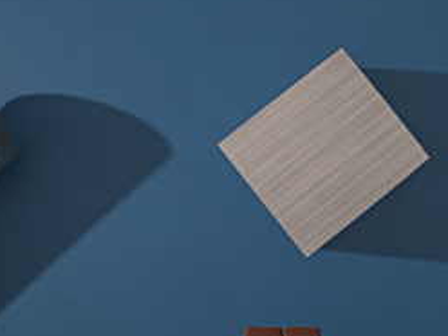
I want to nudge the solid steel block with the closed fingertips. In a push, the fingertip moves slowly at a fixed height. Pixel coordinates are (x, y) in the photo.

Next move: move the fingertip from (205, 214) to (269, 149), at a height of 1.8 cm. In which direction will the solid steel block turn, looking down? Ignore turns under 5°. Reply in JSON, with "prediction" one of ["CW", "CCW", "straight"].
{"prediction": "CW"}
